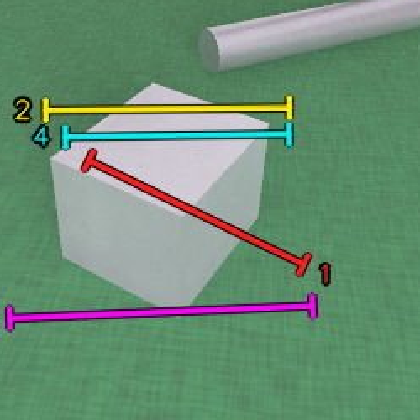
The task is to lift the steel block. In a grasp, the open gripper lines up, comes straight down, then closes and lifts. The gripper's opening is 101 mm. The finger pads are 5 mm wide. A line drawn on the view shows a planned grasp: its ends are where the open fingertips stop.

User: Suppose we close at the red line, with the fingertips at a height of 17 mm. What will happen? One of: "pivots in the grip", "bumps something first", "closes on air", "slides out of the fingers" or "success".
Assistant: success
